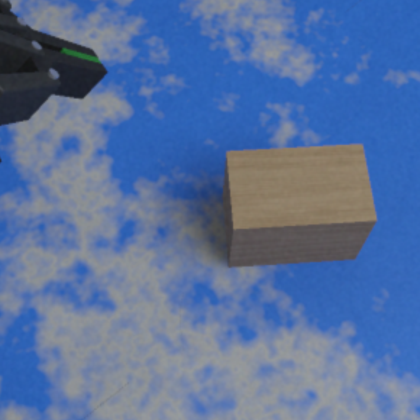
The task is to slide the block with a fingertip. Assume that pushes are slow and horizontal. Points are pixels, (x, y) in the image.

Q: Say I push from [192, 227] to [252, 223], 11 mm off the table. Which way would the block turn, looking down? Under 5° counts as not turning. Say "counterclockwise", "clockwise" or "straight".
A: straight
